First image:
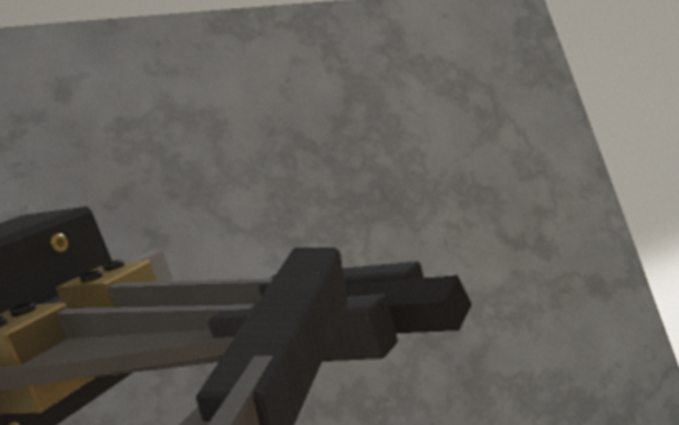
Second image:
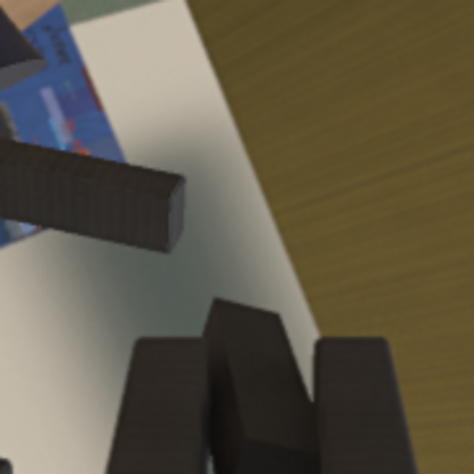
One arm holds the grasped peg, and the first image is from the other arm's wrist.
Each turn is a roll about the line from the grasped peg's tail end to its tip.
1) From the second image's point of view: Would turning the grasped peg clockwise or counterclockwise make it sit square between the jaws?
counterclockwise
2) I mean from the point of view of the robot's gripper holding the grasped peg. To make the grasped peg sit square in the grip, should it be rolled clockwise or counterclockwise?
counterclockwise
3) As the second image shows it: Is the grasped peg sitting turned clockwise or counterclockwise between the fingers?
clockwise
